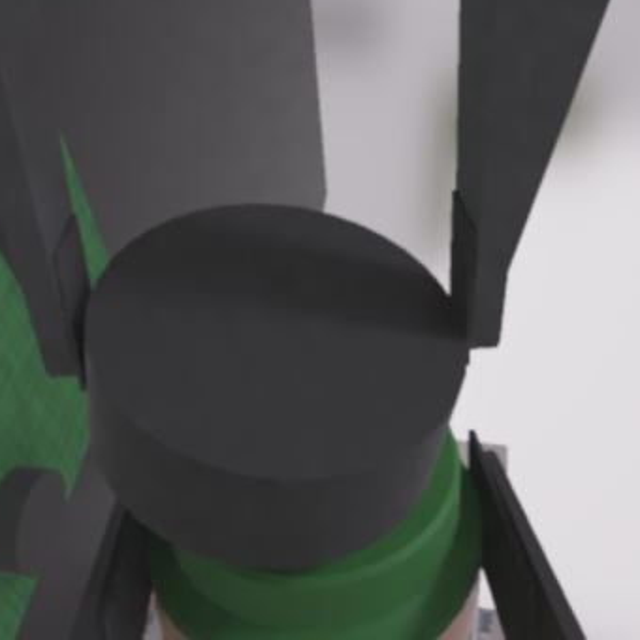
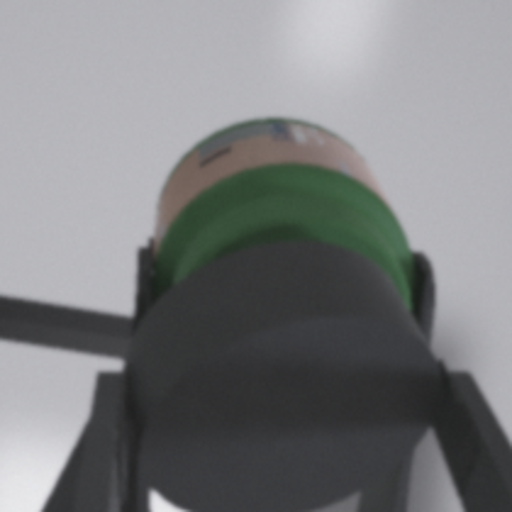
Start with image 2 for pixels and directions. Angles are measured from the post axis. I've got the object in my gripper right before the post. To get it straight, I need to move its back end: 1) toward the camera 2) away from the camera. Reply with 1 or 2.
1
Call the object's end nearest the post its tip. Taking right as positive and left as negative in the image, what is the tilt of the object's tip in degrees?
-8°
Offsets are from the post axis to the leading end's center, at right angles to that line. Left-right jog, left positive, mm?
-6.3 mm
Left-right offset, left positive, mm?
6.3 mm
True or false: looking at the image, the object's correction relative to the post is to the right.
True
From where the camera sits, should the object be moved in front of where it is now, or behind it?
behind
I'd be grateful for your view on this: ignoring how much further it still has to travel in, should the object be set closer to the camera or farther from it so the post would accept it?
farther
